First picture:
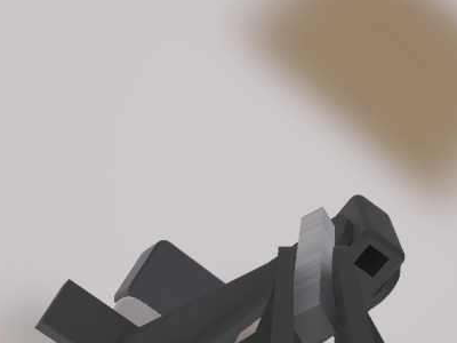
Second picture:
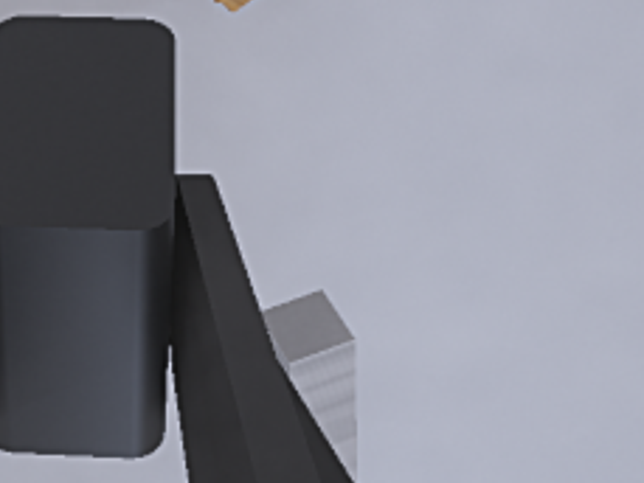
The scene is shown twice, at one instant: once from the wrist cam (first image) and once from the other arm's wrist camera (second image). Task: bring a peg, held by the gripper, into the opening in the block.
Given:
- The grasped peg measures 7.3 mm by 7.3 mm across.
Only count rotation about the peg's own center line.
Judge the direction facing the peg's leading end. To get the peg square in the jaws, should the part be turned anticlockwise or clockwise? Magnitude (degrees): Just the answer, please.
29 deg anticlockwise
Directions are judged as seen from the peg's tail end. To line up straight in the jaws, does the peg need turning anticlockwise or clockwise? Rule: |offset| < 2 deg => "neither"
clockwise
